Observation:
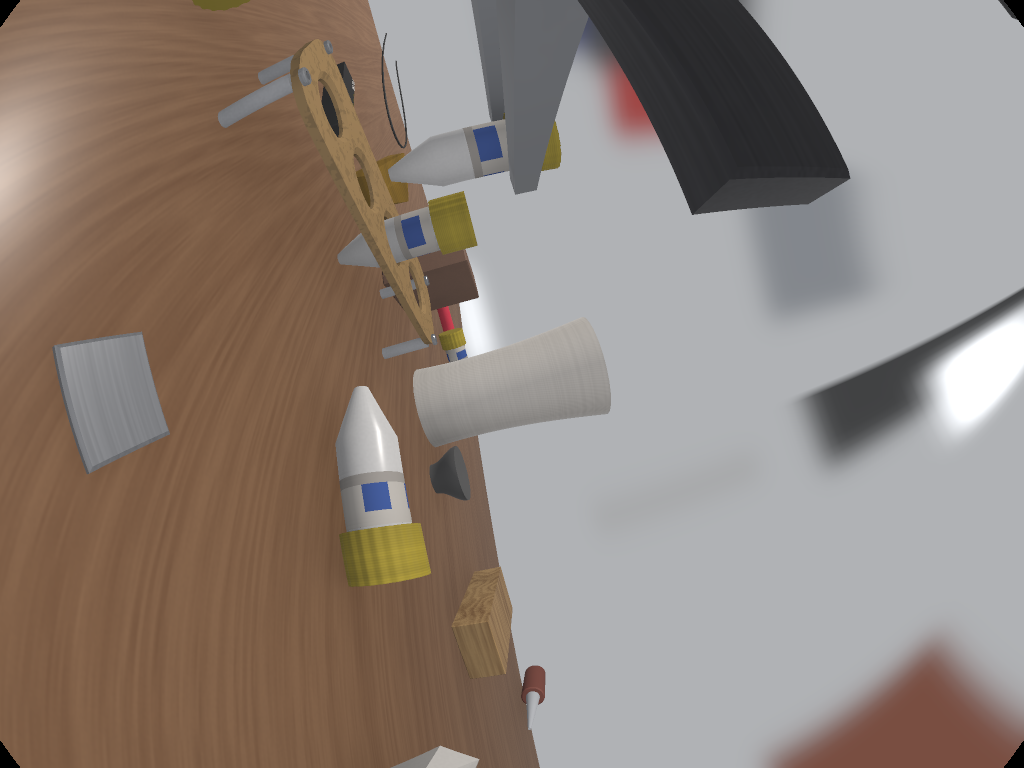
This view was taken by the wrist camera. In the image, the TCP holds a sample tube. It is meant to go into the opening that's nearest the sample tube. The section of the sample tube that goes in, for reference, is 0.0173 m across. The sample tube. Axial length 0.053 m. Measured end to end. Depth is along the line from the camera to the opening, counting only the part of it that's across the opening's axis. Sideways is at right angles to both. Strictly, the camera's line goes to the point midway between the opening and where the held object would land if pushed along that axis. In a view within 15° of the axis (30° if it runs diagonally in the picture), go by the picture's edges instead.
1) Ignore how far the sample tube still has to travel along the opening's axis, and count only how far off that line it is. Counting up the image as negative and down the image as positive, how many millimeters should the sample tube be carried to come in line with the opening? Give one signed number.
-1 mm
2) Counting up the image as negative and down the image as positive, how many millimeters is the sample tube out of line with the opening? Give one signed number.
+1 mm
